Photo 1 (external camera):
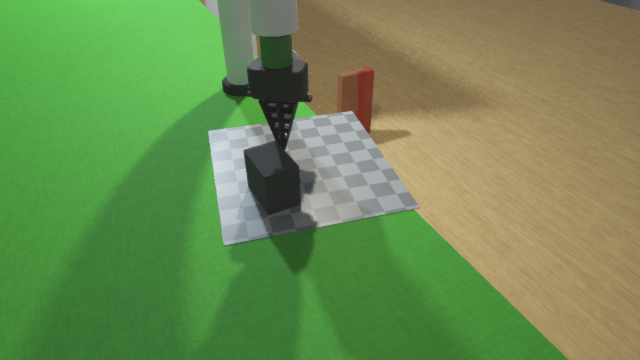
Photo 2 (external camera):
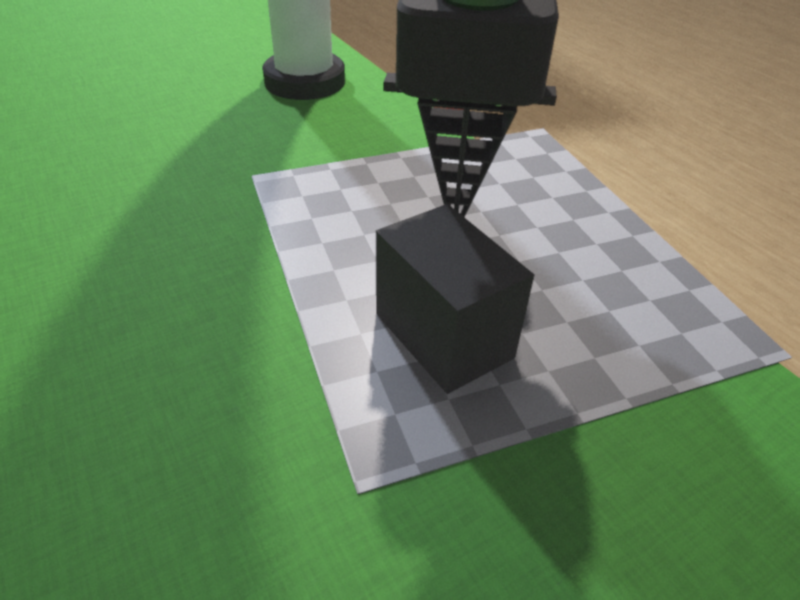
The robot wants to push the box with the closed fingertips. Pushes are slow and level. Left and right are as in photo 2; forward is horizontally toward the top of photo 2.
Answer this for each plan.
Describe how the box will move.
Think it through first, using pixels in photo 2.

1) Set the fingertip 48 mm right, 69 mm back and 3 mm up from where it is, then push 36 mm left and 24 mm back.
Center of mass: (447, 296)
Path: (543, 290) to (488, 317)
Looking along the push, its line passes 35 mm left of the center of mass.
Pushing on the left turns it clockwise.
Answer: It slides, and turns clockwise by about 35° (seen from above).
